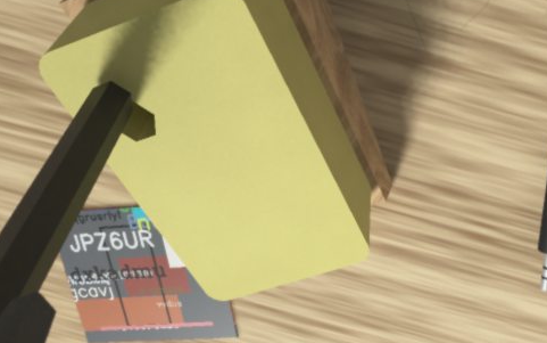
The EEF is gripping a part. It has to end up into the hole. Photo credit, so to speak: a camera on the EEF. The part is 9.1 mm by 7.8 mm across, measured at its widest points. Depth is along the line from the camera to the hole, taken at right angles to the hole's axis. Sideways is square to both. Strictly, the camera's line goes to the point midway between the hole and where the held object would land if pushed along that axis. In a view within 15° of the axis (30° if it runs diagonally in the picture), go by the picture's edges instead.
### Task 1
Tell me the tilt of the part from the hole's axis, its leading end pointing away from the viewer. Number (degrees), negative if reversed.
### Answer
1
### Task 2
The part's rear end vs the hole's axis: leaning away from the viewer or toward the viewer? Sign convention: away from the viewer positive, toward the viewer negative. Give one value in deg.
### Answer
-1
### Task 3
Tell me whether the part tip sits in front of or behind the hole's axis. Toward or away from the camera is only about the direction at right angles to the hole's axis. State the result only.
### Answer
in front
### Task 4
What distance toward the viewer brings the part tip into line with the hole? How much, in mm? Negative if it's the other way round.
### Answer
-3.5
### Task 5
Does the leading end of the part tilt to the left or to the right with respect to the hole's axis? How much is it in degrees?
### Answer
1 deg left
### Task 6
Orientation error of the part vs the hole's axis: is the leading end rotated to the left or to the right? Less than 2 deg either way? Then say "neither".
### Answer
neither
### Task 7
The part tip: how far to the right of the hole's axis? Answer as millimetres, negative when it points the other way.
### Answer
-5.9
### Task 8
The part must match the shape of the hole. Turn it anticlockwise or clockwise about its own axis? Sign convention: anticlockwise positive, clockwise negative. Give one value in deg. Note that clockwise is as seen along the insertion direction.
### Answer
-1
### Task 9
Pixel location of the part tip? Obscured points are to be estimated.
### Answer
(114, 98)
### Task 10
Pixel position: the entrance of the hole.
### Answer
(134, 121)
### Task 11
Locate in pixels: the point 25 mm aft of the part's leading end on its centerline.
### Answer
(78, 159)
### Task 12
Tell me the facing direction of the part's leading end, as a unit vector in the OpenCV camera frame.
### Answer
[-0.04, -0.68, 0.74]
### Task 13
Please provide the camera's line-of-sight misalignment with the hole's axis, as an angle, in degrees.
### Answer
35
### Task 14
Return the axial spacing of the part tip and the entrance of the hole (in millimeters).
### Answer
1.2
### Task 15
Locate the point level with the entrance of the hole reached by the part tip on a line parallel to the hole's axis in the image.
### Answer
(115, 95)
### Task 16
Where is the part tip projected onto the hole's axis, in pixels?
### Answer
(133, 124)
